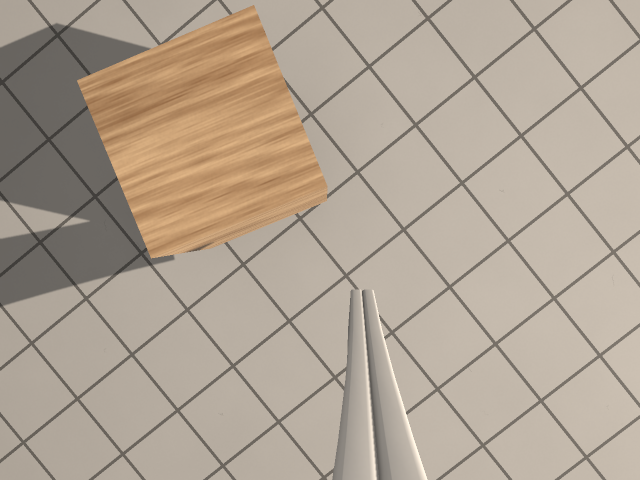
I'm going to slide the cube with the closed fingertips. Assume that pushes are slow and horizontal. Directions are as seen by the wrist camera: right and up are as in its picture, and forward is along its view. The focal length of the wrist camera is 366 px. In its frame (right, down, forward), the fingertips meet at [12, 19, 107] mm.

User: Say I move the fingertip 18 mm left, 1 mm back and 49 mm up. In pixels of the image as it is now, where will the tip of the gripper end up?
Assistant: [297, 137]

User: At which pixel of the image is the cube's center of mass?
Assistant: [227, 153]

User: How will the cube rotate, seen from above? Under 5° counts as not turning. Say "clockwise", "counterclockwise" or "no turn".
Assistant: counterclockwise

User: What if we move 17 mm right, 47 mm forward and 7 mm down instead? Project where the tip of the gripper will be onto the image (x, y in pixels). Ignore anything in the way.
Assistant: [389, 303]

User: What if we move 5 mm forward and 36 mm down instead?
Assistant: [358, 422]
